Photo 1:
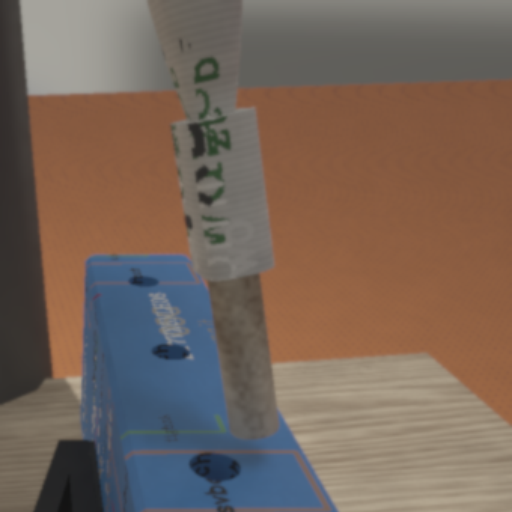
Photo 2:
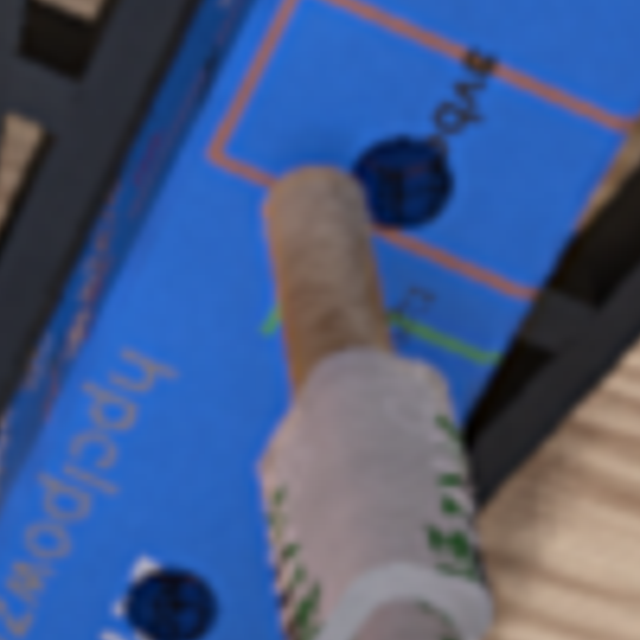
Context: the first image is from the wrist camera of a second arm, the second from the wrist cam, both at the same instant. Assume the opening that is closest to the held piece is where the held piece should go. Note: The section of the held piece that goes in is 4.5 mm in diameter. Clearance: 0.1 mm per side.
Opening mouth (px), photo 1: (214, 466)
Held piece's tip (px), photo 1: (254, 429)
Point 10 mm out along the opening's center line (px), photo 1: (226, 370)
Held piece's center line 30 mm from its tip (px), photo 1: (208, 97)
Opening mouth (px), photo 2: (401, 184)
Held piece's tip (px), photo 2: (313, 204)
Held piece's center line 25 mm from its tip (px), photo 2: (380, 586)
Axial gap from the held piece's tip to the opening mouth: 0.0032 m
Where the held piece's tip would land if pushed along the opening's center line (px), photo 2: (314, 176)
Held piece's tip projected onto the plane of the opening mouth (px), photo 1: (250, 458)
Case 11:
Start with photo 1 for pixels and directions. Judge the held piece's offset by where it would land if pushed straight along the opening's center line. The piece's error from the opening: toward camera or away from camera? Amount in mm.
Away from camera, 2.4 mm.
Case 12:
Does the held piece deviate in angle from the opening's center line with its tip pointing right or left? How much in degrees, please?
Right, 14 deg
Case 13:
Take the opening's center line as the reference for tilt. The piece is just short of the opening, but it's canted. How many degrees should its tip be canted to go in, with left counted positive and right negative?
+14°
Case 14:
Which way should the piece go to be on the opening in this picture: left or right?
left
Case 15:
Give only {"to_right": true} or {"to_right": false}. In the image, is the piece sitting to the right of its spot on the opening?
{"to_right": true}
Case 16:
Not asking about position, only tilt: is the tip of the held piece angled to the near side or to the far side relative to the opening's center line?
Near side
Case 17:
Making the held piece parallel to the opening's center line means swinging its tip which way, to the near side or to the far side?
Far side
